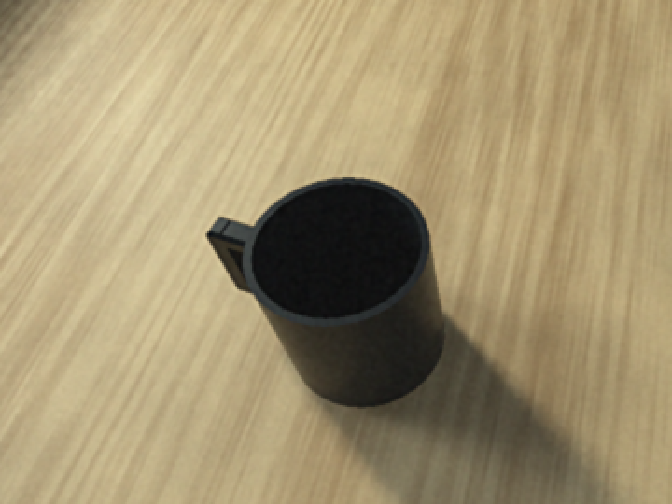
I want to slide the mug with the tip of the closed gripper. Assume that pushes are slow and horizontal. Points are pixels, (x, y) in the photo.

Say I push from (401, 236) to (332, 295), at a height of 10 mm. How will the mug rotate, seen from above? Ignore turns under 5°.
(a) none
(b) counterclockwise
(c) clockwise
b
